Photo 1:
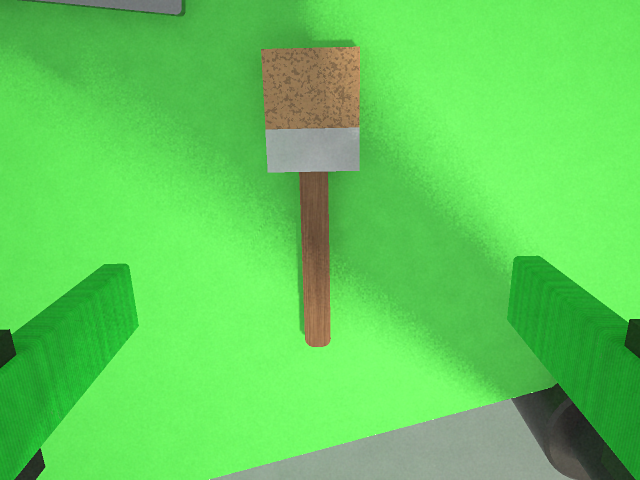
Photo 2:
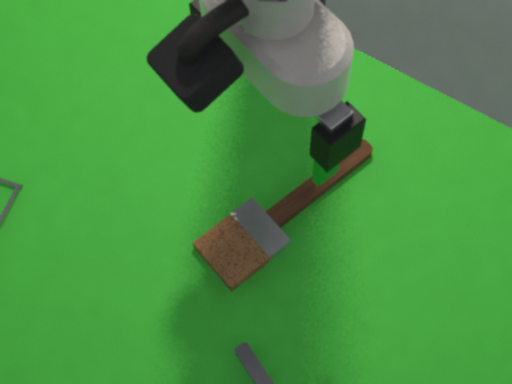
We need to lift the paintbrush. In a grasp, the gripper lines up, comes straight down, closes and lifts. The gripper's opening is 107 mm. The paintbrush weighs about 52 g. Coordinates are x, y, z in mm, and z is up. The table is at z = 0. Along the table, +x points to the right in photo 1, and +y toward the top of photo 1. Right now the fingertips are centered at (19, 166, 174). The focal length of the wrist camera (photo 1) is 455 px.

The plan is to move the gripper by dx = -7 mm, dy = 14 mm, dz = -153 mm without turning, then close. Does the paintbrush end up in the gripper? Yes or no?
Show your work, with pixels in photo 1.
Open fingertips: (222, 166) and (401, 162)
Their height above the table: 20 mm
Way in: clear.
Between the pads: nothing. They close 7 mm short of it.
Answer: No
